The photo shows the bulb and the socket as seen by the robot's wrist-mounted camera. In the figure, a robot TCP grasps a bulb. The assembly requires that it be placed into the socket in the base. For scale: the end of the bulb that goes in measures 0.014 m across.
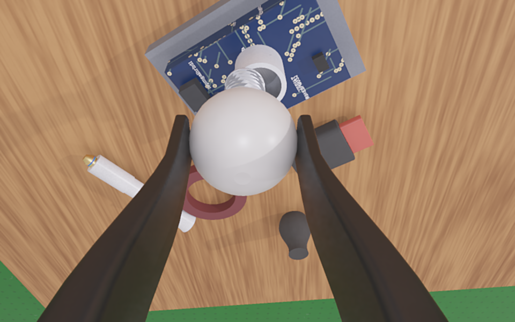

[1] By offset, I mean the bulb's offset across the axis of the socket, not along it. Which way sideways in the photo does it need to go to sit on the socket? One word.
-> right

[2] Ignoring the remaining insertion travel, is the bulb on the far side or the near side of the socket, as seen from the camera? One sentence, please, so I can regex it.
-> It is on the near side.

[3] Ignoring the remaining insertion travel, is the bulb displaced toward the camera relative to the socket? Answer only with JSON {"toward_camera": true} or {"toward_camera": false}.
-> {"toward_camera": true}

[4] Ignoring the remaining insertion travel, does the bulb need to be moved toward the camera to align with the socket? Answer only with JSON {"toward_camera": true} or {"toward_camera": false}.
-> {"toward_camera": false}
